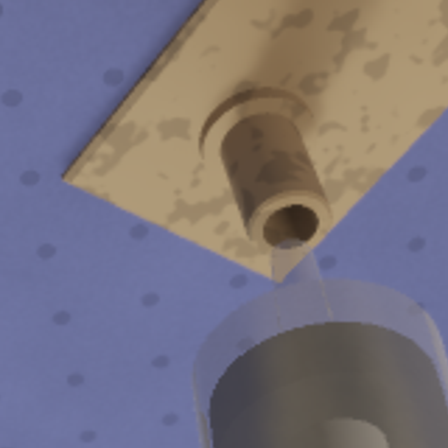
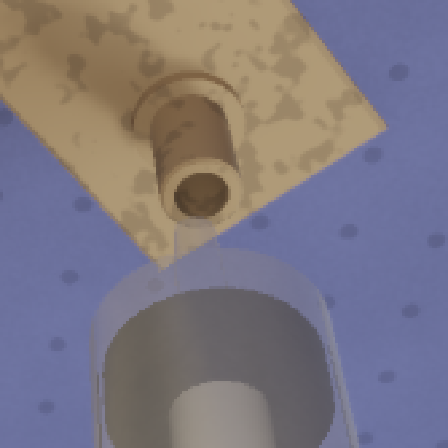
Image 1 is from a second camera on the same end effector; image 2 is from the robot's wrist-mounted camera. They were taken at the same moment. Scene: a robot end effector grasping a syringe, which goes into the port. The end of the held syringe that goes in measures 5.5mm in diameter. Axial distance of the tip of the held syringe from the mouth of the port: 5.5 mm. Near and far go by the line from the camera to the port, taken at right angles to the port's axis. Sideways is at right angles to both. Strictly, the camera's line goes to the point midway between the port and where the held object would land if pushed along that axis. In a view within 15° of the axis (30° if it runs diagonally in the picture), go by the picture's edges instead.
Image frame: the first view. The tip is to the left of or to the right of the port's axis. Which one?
left
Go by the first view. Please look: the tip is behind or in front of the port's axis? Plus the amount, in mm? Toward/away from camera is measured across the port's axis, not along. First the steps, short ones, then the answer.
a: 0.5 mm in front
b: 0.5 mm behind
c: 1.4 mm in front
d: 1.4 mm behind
The first view: tip at (291, 255), port at (290, 227)
The second view: tip at (194, 232), port at (201, 195)
Let g be the gap along the axis, d the offset away from the first view's camera, and s the offset to the right in the first view
s ≈ -1.0 mm
In the first view it looks 2.7 mm out along the axis: 0.68 g + 0.74 d = 2.7
In the second view it looks -1.5 mm across the axis (right is positive): 0.99 d + 0.15 s = -1.5
Solving: g = 5.5 mm, d = -1.4 mm
Answer: c
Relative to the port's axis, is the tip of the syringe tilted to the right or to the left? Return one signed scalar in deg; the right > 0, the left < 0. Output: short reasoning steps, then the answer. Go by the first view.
Tip at (291, 255)
20 mm back along its center line: (323, 400)
If it were straight, that would be at (343, 396)
The difference has a component of 20.5 px to the left
At about 11.03 px/mm, that's 20.5 / 11.03 = 1.9 mm
Its rear end leans asin(1.9 / 20) = 5° that way, so its tip points to the right
Answer: +5
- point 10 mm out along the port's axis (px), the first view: (314, 290)
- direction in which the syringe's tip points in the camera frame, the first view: [-0.04, -0.69, 0.72]
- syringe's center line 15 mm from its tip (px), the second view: (207, 330)
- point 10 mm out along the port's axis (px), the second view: (212, 248)
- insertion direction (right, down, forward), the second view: [0.03, -0.59, 0.81]
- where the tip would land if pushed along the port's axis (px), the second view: (189, 204)
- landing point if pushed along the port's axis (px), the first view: (278, 221)
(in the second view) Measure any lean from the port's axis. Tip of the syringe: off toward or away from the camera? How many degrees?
Toward, 5°
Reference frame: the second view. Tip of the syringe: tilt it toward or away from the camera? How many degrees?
Away, 5°
